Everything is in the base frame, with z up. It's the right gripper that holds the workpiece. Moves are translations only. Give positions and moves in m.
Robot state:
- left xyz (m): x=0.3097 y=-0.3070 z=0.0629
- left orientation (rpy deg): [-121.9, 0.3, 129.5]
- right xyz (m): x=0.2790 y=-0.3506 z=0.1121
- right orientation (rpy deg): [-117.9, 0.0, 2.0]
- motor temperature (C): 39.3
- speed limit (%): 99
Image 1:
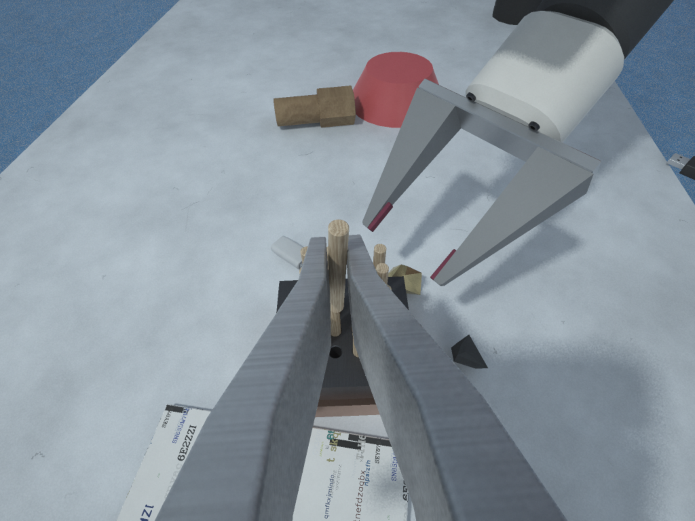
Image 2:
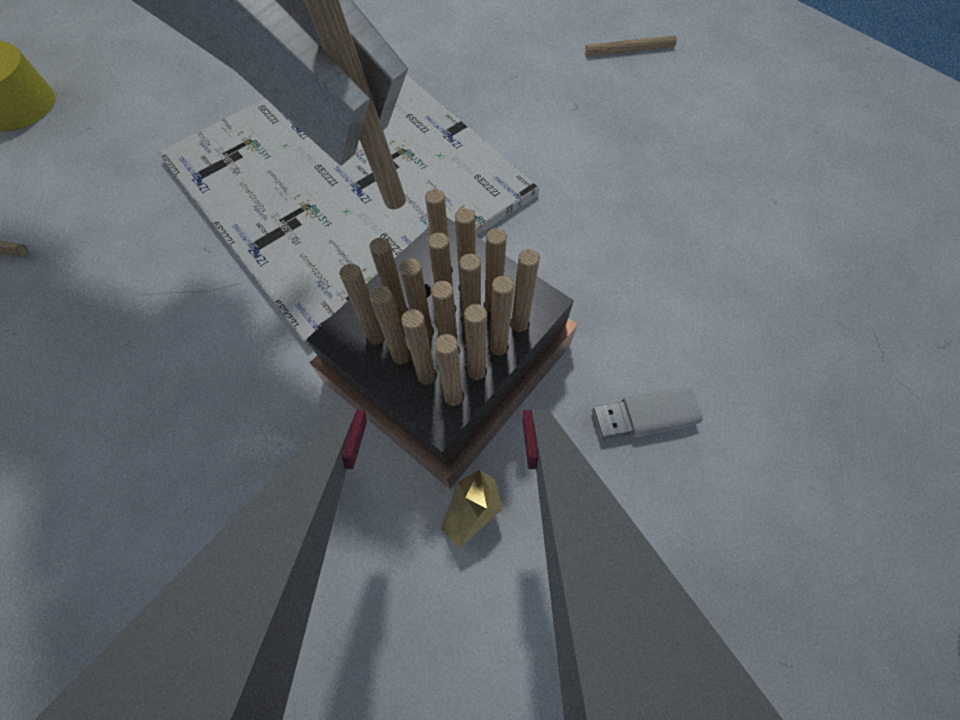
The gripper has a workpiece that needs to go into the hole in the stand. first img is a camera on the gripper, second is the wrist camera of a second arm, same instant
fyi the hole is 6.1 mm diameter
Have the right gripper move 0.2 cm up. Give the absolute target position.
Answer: x=0.2790 y=-0.3506 z=0.1141
